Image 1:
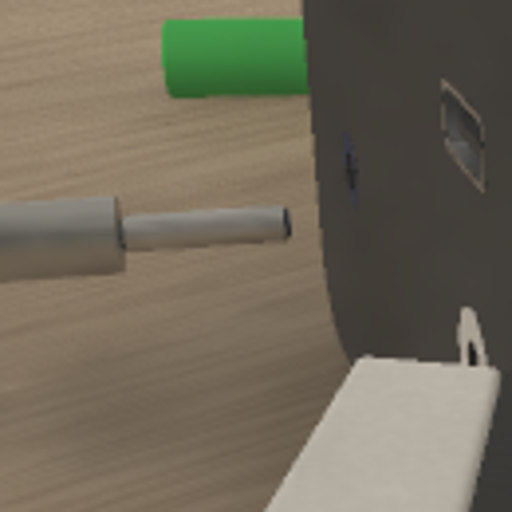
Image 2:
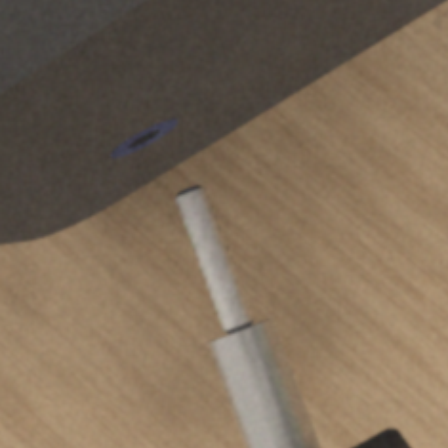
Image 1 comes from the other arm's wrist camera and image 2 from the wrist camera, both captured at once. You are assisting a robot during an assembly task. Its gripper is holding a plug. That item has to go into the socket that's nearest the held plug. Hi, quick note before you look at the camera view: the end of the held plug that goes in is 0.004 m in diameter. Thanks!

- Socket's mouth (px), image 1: x=350, y=171
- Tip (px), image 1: x=290, y=222
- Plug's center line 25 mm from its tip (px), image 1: x=52, y=239
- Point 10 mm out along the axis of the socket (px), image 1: x=258, y=180
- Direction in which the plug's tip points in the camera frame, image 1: [0.98, -0.09, 0.19]
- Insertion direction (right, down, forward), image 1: [0.93, -0.14, 0.33]
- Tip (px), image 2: x=188, y=188
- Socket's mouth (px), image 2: x=144, y=138
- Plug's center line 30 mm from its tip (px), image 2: x=275, y=426
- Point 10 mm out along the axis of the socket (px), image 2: x=184, y=212
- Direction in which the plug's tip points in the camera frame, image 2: [-0.35, -0.93, 0.12]
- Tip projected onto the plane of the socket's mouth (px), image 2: x=160, y=138
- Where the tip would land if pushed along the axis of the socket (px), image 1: x=354, y=216
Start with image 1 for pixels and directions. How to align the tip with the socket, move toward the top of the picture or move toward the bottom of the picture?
Up
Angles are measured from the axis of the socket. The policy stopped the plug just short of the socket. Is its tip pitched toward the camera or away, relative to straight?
Its tip is pitched toward the camera.
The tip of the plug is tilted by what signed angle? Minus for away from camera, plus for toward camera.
+9°
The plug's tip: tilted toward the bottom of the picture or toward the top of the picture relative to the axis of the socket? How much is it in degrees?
Down, 2°
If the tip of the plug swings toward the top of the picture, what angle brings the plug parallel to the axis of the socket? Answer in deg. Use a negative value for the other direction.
2
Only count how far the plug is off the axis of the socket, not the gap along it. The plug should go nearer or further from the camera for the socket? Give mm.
Nearer, 1.4 mm.
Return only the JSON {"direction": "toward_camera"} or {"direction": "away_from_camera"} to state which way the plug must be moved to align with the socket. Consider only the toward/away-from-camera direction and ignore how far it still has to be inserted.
{"direction": "toward_camera"}
